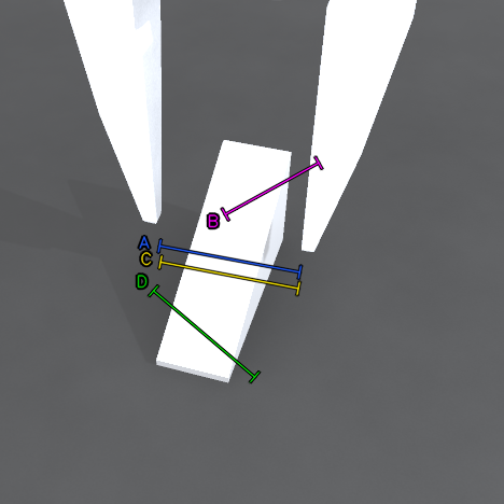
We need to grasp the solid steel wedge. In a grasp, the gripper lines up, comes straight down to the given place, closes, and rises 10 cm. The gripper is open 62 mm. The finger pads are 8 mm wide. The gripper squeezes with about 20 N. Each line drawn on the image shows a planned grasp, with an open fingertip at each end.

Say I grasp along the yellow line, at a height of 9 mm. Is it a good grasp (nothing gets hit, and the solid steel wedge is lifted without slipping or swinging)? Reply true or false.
true
